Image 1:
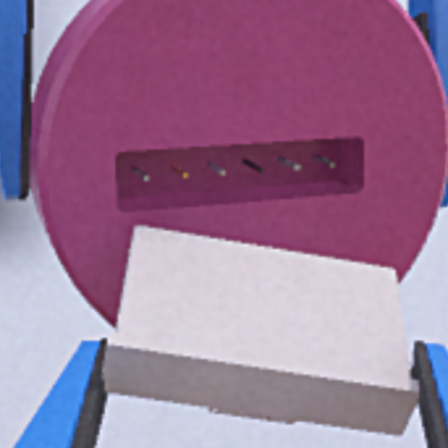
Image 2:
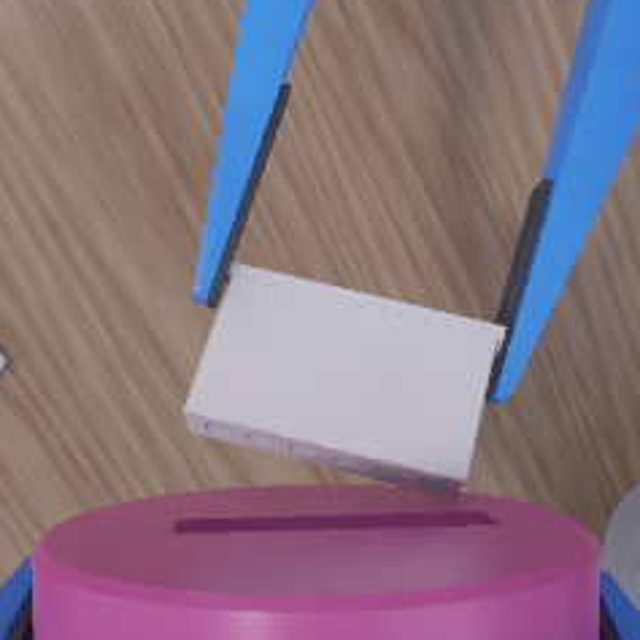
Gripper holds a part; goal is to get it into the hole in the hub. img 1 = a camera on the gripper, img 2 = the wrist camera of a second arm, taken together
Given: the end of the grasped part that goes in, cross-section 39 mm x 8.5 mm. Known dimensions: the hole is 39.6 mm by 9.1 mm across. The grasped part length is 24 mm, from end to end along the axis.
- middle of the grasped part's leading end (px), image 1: (261, 267)
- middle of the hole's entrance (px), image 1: (245, 173)
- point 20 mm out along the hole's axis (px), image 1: (292, 201)
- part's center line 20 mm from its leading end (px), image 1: (260, 370)
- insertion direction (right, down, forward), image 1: [-0.33, -0.17, 0.93]
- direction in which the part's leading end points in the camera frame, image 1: [0.01, -0.58, 0.81]
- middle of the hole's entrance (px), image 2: (335, 522)
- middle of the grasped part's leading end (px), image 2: (322, 456)
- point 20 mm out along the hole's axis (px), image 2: (333, 360)
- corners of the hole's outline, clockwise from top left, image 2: (175, 519), (482, 511), (502, 524), (171, 534)
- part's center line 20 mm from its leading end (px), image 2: (357, 330)
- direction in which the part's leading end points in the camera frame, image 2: [-0.26, 0.87, -0.41]
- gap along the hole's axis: 0.65 cm
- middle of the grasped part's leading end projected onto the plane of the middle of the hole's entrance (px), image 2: (322, 504)
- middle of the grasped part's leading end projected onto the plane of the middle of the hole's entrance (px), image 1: (247, 255)
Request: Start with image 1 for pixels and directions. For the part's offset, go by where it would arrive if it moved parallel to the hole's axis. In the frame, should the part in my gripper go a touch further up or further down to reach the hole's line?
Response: up
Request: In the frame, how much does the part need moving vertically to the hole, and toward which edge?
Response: 13.0 mm, toward the top edge
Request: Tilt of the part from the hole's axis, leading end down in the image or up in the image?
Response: up
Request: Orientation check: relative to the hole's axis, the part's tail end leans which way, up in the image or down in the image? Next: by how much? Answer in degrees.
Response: down, 25.0°
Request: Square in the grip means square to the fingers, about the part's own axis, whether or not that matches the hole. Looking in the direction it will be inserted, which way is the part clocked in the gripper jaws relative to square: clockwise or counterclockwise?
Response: Clockwise
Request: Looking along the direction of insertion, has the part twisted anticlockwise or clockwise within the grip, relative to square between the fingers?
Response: clockwise
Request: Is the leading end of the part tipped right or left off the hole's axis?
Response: right
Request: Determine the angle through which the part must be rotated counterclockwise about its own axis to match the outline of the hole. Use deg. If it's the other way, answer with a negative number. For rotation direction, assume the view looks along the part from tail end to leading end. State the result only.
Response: 8.2
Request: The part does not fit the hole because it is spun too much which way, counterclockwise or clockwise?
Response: clockwise
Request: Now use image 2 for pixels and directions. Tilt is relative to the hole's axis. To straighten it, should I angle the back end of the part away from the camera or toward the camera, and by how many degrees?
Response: Toward the camera, 27.8 degrees
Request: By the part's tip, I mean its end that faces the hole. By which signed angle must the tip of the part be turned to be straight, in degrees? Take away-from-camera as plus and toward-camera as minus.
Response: +27.8°
